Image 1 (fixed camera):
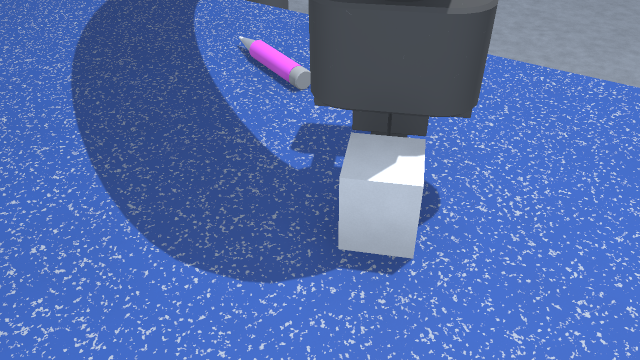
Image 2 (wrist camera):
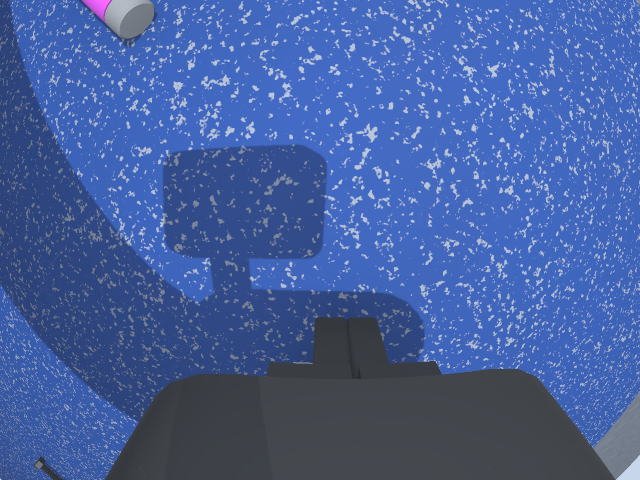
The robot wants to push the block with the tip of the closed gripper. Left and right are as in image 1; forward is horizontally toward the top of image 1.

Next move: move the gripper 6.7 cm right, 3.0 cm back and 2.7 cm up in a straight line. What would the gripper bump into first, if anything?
Nothing
